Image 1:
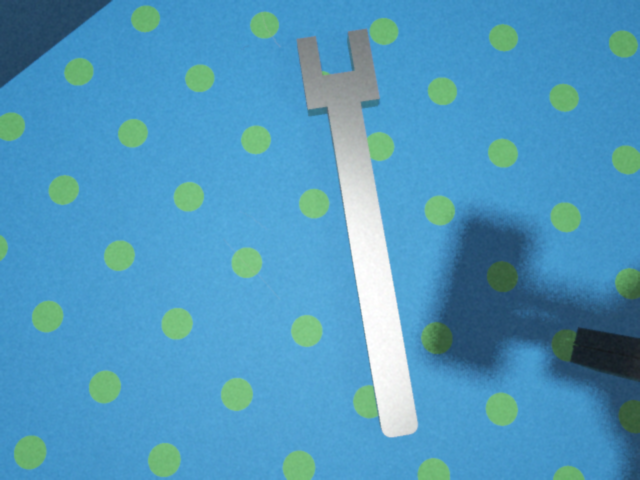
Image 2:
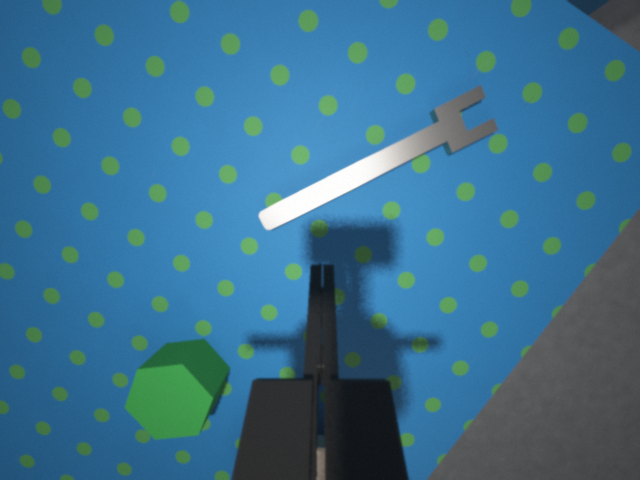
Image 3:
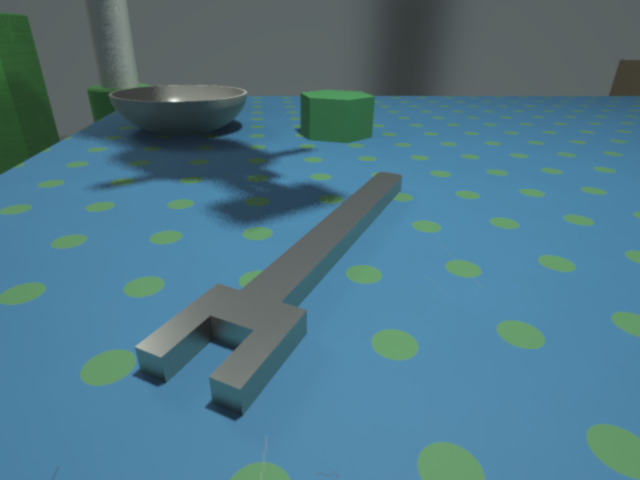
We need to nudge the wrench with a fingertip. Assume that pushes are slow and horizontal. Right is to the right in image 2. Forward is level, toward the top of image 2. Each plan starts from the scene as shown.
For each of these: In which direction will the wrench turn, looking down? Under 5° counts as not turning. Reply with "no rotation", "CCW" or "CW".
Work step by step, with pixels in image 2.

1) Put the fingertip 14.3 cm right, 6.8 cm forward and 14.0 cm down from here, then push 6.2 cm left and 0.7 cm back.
Center of mass: (380, 162)
Path: (495, 149) to (419, 158)
The line of the push goes through the center of mass.
That leaves almost no lever to turn it.
Answer: no rotation

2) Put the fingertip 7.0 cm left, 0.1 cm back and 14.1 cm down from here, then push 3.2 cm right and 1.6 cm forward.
Center of mass: (380, 162)
Path: (245, 230) to (281, 213)
The line of the push goes through the center of mass.
That leaves almost no lever to turn it.
Answer: no rotation
